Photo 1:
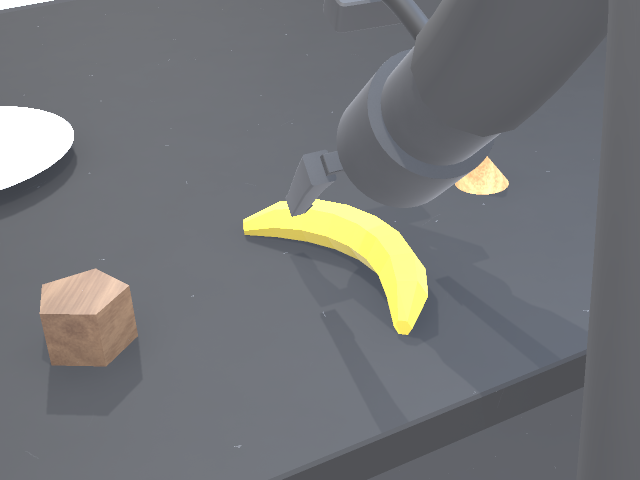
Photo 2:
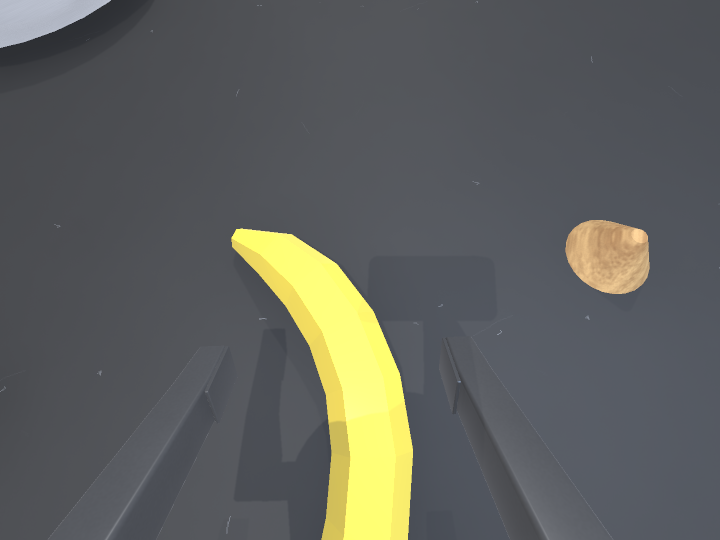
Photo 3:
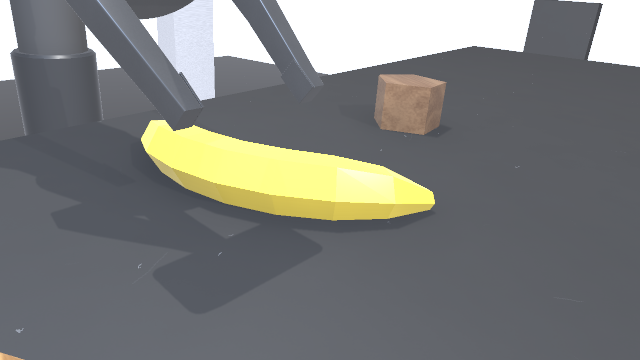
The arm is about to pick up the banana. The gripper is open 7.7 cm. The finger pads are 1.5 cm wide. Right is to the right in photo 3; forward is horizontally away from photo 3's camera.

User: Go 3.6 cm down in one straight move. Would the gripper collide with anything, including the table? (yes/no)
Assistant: no
